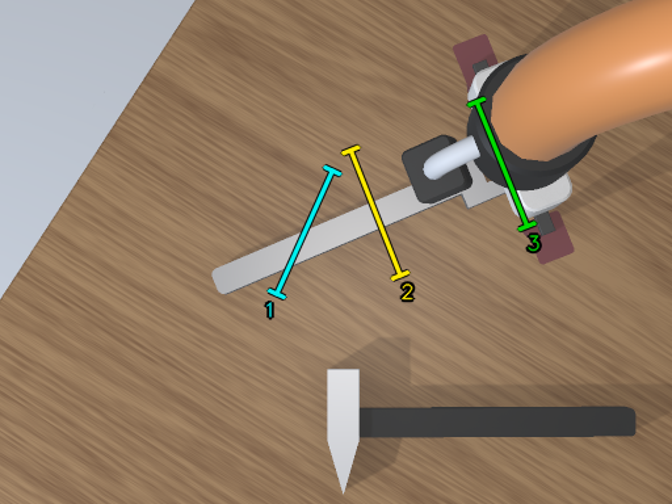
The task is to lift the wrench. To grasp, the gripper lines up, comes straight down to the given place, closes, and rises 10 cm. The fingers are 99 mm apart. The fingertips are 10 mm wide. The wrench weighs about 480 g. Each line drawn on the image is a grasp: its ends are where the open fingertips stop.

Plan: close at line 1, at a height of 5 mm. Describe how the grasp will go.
It swings in the fingers, since they grip too far from its center of mass.
